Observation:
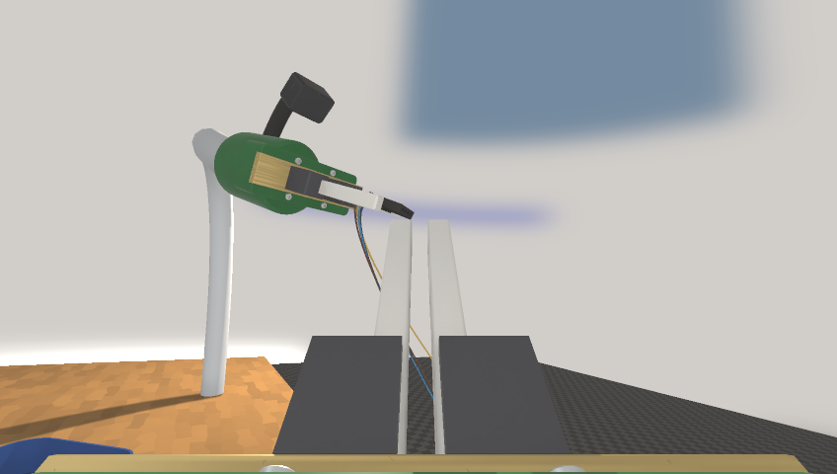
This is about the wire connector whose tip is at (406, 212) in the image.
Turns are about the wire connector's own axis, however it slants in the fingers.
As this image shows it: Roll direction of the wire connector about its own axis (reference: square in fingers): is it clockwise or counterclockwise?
clockwise
